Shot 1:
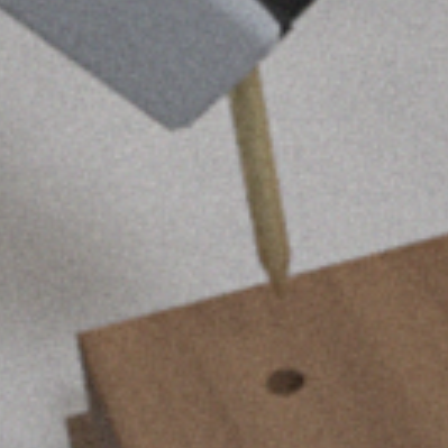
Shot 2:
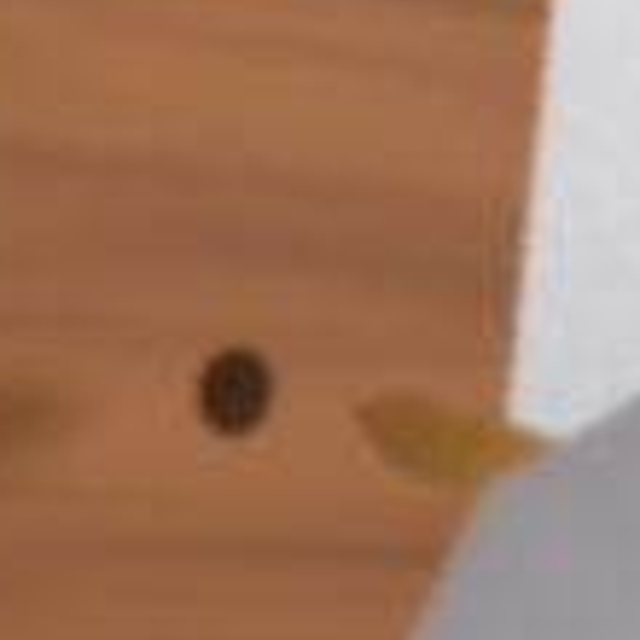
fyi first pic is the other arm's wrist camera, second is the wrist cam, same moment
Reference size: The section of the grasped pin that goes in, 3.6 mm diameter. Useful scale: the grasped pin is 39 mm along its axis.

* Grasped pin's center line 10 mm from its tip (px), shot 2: (462,448)
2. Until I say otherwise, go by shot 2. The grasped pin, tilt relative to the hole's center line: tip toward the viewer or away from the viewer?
Away
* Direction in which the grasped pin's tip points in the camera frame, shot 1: [0.11, 0.84, 0.54]
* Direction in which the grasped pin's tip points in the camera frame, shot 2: [-0.58, -0.10, 0.81]
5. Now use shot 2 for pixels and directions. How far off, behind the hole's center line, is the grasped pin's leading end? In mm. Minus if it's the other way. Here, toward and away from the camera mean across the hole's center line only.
-0.4
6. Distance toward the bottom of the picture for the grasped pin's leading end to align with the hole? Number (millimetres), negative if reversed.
0.4
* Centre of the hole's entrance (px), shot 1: (285,381)
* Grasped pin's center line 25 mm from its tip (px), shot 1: (245,92)
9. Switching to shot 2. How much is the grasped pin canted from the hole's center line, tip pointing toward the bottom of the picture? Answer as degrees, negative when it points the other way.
-4
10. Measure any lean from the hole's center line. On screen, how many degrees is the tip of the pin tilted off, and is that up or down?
4°, up
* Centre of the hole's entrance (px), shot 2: (235,392)
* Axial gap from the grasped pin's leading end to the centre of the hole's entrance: 11.5 mm
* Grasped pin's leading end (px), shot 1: (281,297)
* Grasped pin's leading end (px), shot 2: (355,409)
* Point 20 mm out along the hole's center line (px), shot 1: (273,237)
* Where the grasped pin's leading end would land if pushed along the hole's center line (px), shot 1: (288,378)
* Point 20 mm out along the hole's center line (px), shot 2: (467,444)
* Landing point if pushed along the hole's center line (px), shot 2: (229,381)
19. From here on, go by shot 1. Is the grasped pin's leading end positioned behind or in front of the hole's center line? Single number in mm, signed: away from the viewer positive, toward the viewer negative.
0.5
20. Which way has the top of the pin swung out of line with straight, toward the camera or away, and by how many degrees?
Away from the camera, 4°
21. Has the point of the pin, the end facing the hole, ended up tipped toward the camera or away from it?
Toward the camera
